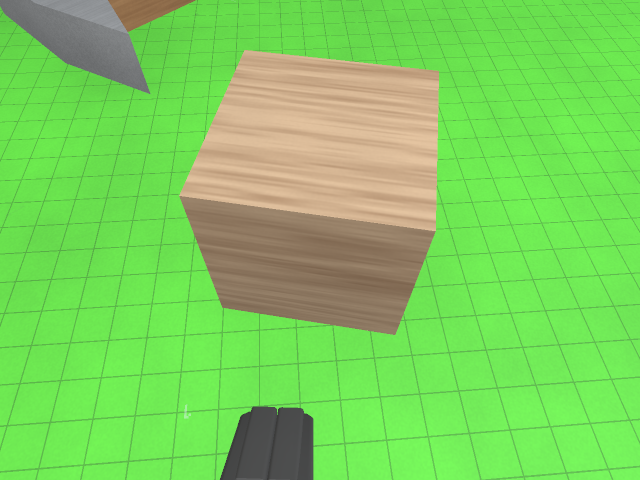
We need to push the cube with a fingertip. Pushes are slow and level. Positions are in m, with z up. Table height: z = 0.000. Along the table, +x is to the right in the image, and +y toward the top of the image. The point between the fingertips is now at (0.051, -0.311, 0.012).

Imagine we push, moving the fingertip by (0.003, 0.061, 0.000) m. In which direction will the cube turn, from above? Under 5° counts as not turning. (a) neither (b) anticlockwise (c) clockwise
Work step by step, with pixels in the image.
The push goes from (277, 418) to (296, 223).
In the image, it goes mostly up.
The center of mass is at (322, 197). Projected to the push's height, it's at (322, 229).
The push's line passes left of the center of mass.
Pushing up, left of the center of mass, turns it clockwise.
Answer: c

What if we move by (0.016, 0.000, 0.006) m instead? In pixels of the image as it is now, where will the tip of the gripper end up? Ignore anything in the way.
(341, 412)

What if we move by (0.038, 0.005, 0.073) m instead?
(550, 238)

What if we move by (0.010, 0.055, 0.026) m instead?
(317, 184)

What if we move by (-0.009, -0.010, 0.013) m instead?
(226, 454)
